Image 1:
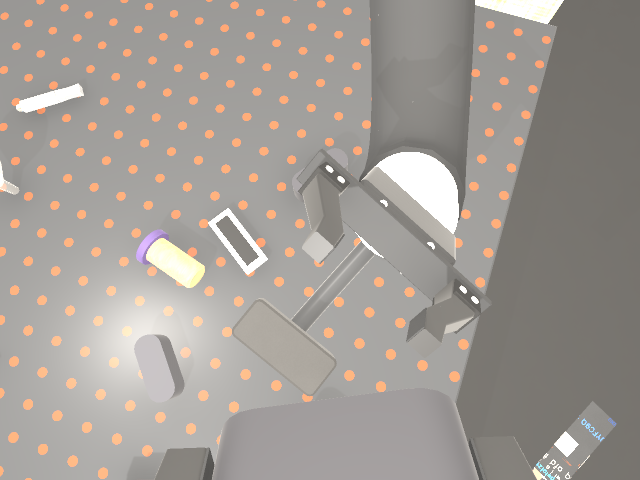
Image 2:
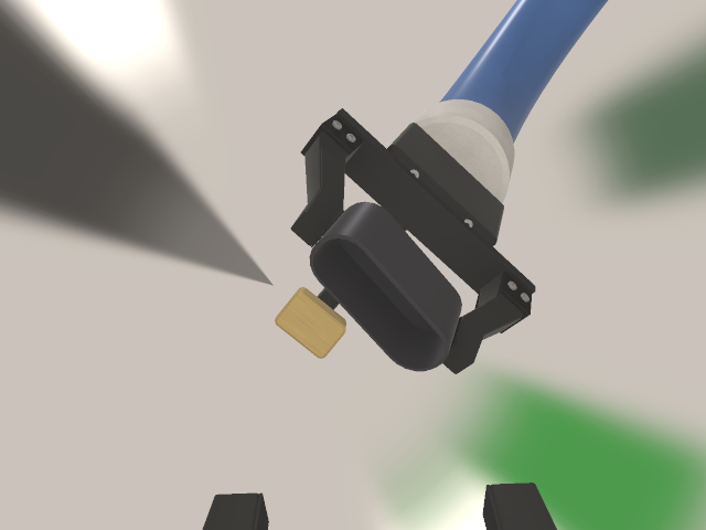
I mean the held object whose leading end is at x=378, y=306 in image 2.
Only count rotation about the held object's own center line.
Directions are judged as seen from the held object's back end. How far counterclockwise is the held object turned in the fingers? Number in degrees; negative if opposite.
8
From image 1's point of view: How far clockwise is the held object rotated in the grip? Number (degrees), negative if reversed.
-8
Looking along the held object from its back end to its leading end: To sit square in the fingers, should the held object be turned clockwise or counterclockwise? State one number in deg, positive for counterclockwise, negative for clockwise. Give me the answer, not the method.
-8
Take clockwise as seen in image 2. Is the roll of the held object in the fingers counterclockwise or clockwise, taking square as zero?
clockwise
